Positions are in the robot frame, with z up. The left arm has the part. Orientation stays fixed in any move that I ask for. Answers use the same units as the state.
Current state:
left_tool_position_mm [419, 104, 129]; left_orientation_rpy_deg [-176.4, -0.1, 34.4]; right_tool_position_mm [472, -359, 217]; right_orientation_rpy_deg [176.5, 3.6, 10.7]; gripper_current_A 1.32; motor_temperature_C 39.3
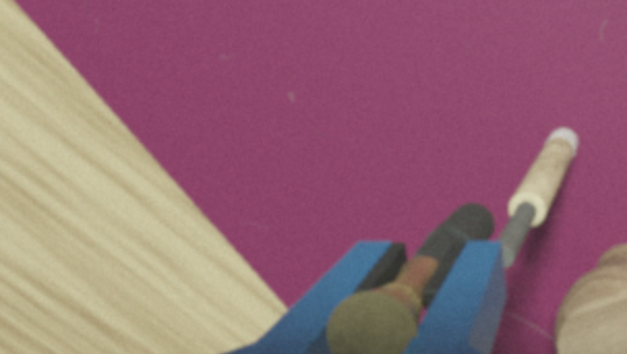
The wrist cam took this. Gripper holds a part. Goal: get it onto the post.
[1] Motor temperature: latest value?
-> 39.3 C
